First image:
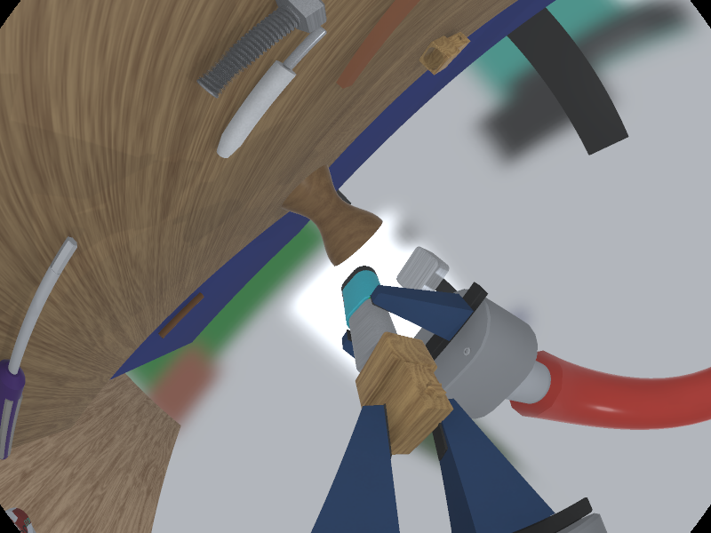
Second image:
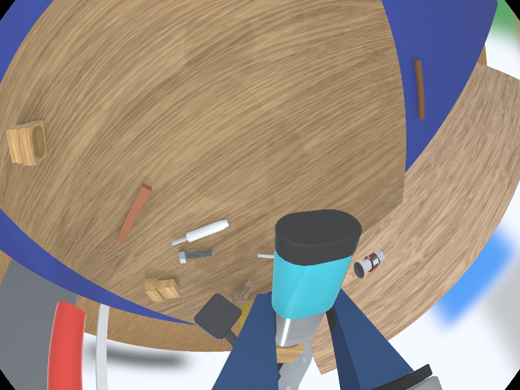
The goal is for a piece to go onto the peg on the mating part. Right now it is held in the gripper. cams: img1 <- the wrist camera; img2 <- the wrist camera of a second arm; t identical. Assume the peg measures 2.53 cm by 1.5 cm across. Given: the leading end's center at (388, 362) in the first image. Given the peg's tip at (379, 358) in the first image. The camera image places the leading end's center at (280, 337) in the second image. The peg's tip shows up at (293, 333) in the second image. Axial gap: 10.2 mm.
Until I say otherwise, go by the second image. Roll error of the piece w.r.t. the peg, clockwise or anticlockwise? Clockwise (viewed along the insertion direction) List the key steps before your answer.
Across its leading end, its midline runs from (256, 335) to (303, 338)
Matched to the peg, that would run from (256, 340) to (302, 332)
So it's rolled about 16° anticlockwise
Answer: anticlockwise
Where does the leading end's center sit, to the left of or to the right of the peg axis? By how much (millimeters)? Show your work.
Leading end at (280, 337), peg at (293, 333)
Gap along the axis ≈ 10.2 mm
Pushed straight on, it lands at (281, 330)
Its miss has a component of 12.7 px to the left
Scale that way ≈ 1.73 px/mm
Offset = 12.7 / 1.73 = 7.3 mm
Answer: left, 7.3 mm
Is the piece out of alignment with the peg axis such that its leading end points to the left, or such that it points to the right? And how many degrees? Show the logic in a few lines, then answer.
Leading end at (280, 337)
20 mm back along its center line: (276, 348)
If it were straight, that would be at (277, 347)
The difference has a component of 0.9 px to the left
At about 1.44 px/mm, that's 0.9 / 1.44 = 0.6 mm
Its rear end leans asin(0.6 / 20) = 2° that way, so its leading end points to the right
Answer: right, 2 deg
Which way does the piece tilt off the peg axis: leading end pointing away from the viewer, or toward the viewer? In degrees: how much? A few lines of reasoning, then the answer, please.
Leading end at (280, 337)
20 mm back along its center line: (276, 348)
If it were straight, that would be at (277, 347)
The difference has a component of 1.1 px toward the viewer
At about 1.25 px/mm, that's 1.1 / 1.25 = 0.9 mm
Its rear end leans asin(0.9 / 20) = 3° that way, so its leading end points away from the viewer
Answer: away, 3 deg
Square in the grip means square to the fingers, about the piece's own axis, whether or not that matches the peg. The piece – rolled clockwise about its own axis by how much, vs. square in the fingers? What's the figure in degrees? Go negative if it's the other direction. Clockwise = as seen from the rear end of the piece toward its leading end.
24
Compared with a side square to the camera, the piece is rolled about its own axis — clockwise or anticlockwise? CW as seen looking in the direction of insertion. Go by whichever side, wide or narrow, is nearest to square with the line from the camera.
clockwise
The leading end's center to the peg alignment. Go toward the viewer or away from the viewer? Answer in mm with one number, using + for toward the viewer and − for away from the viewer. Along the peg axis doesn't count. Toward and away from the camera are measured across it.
0.0
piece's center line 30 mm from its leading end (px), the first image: (410, 418)
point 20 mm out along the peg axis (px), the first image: (387, 390)
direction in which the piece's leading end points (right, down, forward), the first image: [-0.16, -0.39, 0.91]
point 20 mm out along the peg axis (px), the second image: (289, 345)
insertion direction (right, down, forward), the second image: [0.00, -0.91, -0.42]
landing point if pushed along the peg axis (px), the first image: (383, 346)
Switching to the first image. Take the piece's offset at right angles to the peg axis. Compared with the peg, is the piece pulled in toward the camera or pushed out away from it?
Pulled in
